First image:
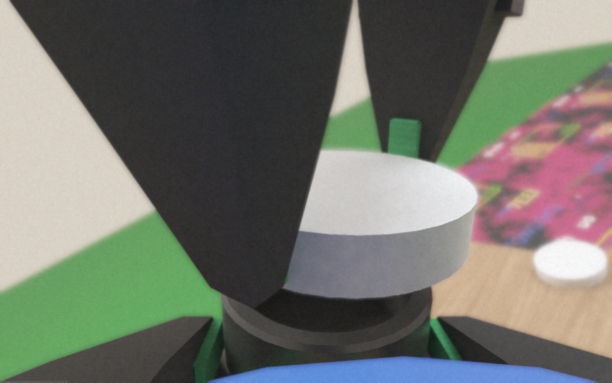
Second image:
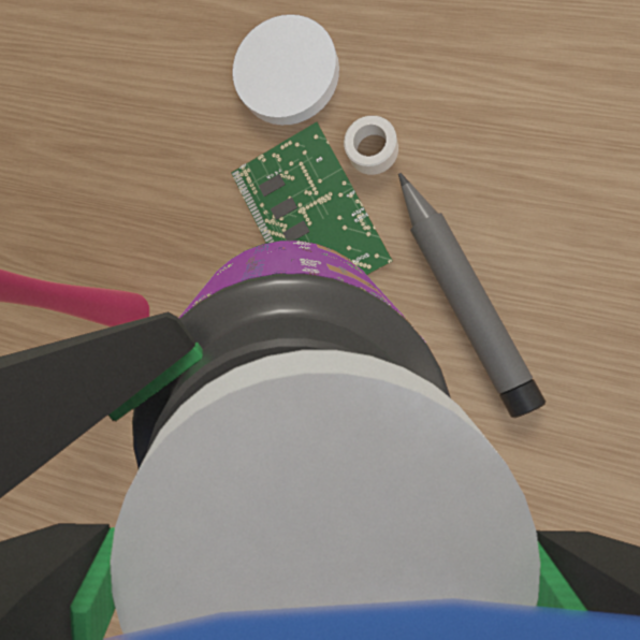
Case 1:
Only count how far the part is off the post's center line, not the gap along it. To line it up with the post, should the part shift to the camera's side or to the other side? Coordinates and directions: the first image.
the camera's side

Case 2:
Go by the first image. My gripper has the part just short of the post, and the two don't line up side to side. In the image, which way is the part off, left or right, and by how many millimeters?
Right, 3.4 mm
